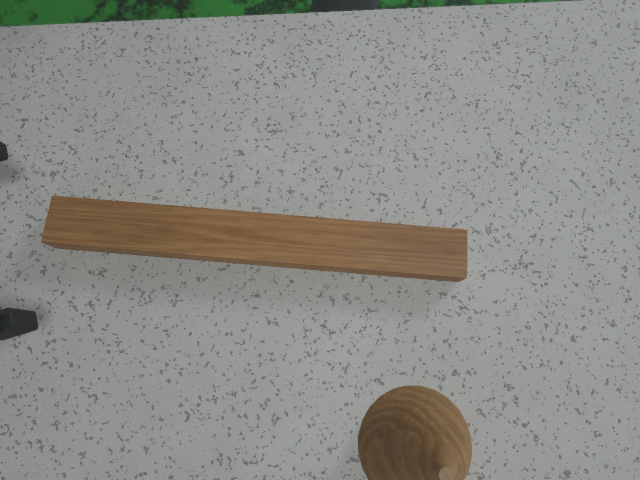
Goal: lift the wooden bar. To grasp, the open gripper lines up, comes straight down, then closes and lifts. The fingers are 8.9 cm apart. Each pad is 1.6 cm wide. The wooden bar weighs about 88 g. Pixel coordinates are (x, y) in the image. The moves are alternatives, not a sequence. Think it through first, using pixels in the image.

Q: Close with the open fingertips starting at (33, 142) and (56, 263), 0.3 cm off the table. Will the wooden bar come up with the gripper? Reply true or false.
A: Way in: clear.
The fingers overlap it by 1.5 cm from their tips.
They only catch its edge, so the first finger pushes it aside.
Answer: false

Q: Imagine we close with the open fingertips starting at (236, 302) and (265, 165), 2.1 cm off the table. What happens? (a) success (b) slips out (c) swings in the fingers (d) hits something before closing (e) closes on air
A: Way in: clear.
Between the pads: nothing. They close 0.3 cm short of it.
Answer: e
